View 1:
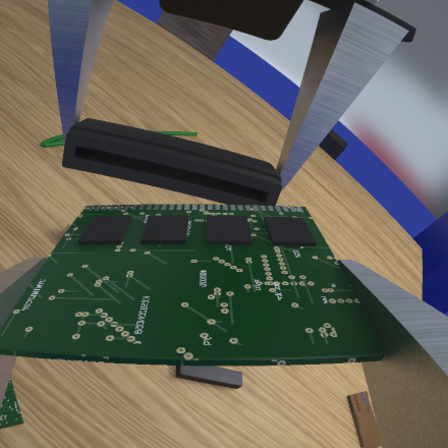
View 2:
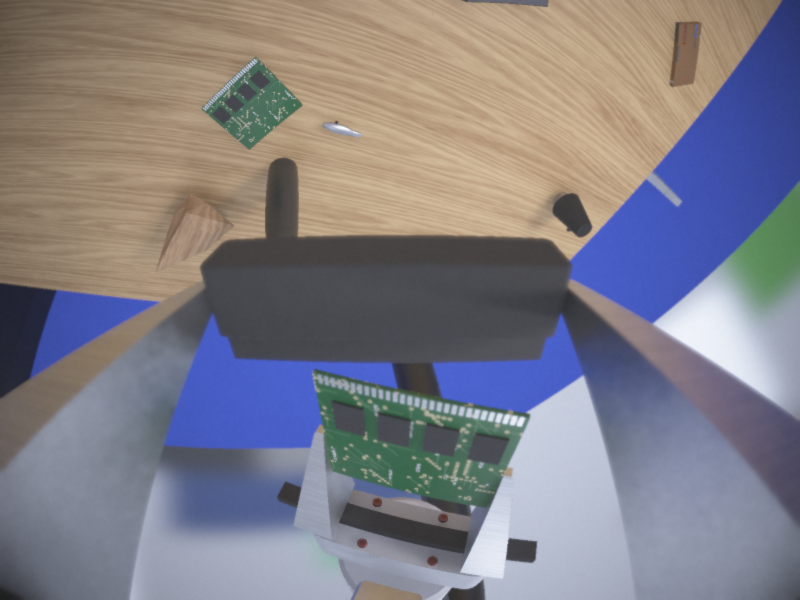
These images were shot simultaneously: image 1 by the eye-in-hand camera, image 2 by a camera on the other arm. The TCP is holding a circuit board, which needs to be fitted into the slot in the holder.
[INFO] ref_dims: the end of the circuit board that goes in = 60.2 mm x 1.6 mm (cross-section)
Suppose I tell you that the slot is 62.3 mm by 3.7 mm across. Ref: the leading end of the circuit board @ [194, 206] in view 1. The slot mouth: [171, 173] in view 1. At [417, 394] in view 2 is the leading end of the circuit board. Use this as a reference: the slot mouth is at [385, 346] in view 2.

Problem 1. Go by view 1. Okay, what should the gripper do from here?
Twist the circuit board 15° clockwise, as seen from its rear end. Shift the circuit board 7.4 mm left and 3.6 mm towards the camera. Then push it straight in.

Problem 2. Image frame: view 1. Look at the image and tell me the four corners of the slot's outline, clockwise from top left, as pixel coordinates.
[75, 146], [268, 192], [264, 203], [74, 157]

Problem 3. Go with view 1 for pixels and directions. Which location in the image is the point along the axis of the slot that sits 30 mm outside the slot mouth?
[164, 207]

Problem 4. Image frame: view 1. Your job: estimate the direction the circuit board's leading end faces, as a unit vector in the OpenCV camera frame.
[0.01, -0.54, 0.84]

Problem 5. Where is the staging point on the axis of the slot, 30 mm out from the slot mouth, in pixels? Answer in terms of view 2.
[388, 428]

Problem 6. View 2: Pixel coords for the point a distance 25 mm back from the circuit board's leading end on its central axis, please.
[412, 446]

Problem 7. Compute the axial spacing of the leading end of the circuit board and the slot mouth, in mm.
18.3

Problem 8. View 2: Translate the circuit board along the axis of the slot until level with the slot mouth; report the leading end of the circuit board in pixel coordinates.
[420, 340]

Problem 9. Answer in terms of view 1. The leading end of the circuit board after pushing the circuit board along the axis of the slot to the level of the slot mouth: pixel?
[194, 185]

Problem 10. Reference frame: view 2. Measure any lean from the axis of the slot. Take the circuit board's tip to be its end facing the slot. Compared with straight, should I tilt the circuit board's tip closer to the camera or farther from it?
Farther from the camera.

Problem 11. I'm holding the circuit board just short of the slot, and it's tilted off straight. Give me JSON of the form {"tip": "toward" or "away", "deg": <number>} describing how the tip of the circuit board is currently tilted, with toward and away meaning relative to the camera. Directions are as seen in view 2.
{"tip": "toward", "deg": 2}
